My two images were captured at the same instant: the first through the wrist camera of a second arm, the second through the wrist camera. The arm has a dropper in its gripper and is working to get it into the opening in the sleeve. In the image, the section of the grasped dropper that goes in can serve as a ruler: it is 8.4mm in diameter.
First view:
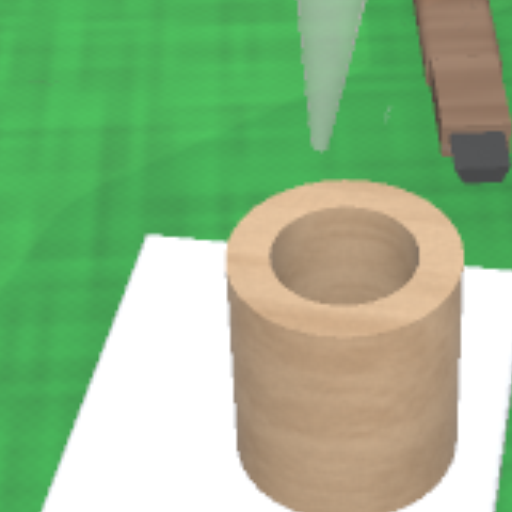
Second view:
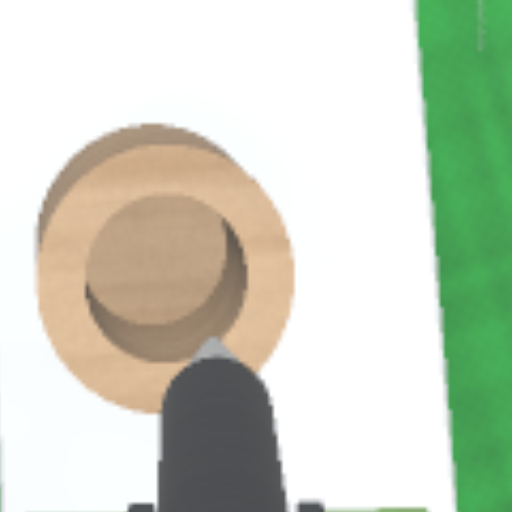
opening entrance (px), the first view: [344, 254]
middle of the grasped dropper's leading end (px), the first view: [319, 146]
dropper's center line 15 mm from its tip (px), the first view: [328, 25]
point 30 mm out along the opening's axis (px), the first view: [341, 19]
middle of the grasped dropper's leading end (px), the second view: [212, 346]
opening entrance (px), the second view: [166, 277]
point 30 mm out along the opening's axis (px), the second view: [187, 327]
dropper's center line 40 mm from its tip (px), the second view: [219, 469]
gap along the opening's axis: 10.3 mm
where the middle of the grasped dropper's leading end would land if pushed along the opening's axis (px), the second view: [204, 328]
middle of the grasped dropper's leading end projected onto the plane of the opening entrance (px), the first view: [321, 221]
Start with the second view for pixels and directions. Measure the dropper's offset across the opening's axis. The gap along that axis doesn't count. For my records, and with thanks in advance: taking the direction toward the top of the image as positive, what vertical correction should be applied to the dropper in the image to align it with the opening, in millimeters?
+4.7 mm
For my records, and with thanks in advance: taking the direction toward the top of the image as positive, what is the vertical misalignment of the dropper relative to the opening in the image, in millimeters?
-4.7 mm
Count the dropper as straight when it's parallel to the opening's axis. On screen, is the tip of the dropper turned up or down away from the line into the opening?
up
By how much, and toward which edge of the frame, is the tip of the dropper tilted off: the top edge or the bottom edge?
3° toward the top edge
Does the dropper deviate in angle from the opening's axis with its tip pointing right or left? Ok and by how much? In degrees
right, 4°
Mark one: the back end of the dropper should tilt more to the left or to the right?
right
